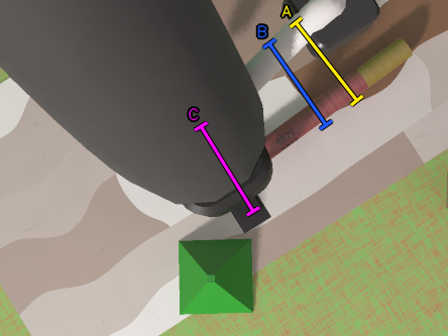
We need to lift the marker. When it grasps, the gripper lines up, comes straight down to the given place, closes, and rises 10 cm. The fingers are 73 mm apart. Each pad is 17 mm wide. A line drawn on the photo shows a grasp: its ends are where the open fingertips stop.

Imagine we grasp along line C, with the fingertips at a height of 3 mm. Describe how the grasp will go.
The fingers miss it, and close on air.
